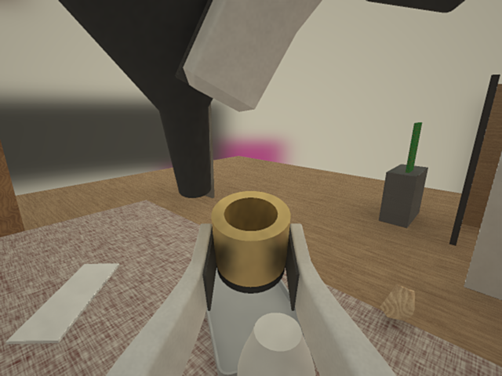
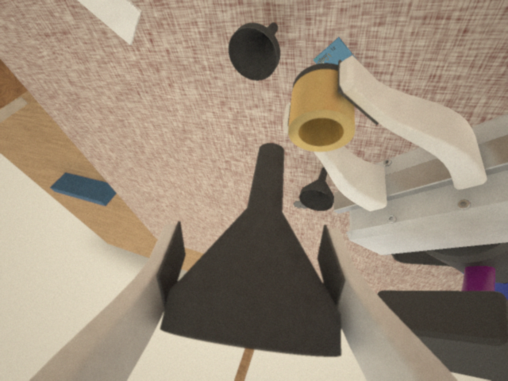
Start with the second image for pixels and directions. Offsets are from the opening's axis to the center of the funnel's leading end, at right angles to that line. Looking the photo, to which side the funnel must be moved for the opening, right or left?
Right
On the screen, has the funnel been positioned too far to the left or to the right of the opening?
It has been positioned too far to the left.
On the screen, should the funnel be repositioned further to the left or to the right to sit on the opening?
It should be repositioned further to the right.
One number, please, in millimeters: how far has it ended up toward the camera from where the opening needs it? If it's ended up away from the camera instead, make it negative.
-8.4 mm
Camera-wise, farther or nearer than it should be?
Farther
